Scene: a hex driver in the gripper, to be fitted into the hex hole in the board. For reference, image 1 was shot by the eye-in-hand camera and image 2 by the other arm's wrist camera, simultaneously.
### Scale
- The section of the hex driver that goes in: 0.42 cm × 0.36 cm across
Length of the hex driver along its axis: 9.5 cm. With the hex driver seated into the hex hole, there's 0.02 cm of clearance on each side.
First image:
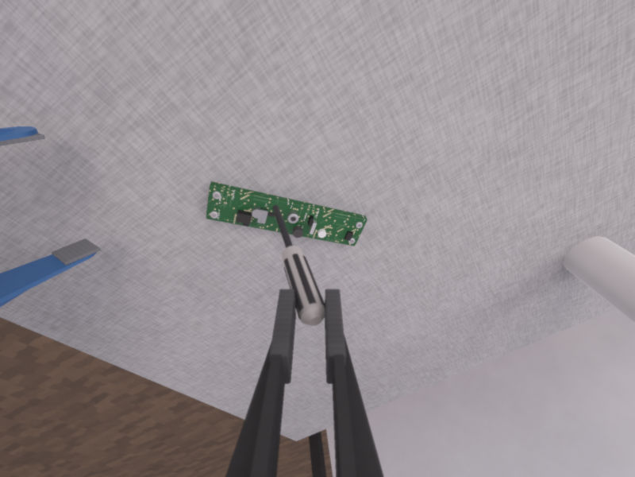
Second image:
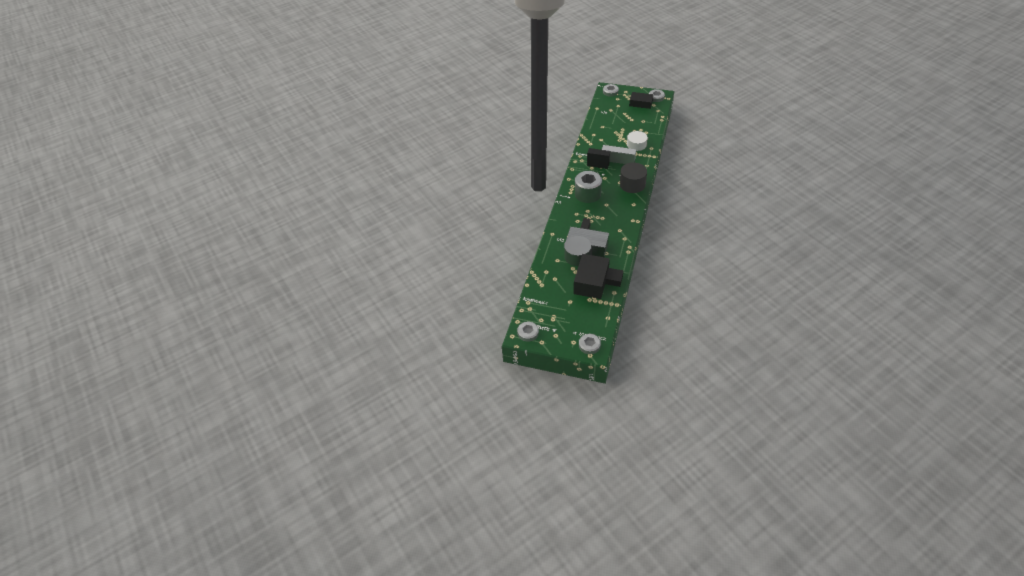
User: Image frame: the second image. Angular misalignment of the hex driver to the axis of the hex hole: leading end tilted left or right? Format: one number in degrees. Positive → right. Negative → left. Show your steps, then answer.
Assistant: Leading end at [538, 188]
30 mm back along its center line: [539, 85]
If it were straight, that would be at [535, 95]
The difference has a component of 3.1 px right
At about 4.06 px/mm, that's 3.1 / 4.06 = 0.8 mm
Its tail end leans asin(0.8 / 30) = 2° that way, so its leading end points left
Final answer: -2

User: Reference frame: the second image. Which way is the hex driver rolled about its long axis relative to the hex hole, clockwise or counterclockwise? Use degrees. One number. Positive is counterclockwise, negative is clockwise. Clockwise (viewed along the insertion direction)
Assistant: 7

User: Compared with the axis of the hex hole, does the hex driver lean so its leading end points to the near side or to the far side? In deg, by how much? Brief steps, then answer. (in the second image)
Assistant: If it were straight, the hex driver would be seen about 49° from end-on
It's seen about 58° from end-on
Its tail end leans 58 - 49 = 9° to the far side, so its leading end points to the near side
Final answer: 9° to the near side

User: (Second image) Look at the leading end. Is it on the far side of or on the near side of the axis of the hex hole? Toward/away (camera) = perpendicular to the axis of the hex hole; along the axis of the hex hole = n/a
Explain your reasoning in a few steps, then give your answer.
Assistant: The second image: leading end at [538, 188], hex hole at [588, 178]
The first image: leading end at [275, 207], hex hole at [293, 219]
Let g be the gap along the axis, d the offset away from the second image's camera, and s the offset to the right in the second image
s ≈ -14.2 mm
In the second image it looks -2.9 mm out along the axis: 0.76 g + 0.65 d + 0.03 s = -2.9
In the first image it looks -10.9 mm across the axis (right is positive): 0.99 d - 0.13 s = -10.9
Solving: g = 7.8 mm, d = -12.9 mm
Final answer: near side
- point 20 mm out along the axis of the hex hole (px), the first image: [295, 234]
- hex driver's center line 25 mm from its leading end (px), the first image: [282, 228]
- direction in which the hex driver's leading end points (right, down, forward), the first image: [-0.29, -0.59, 0.75]
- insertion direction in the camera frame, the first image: [-0.13, -0.58, 0.80]
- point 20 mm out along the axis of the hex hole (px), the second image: [590, 122]
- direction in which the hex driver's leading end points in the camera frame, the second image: [0.02, 0.76, 0.65]
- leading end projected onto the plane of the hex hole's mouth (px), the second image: [539, 208]
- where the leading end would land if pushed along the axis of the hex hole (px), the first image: [275, 201]
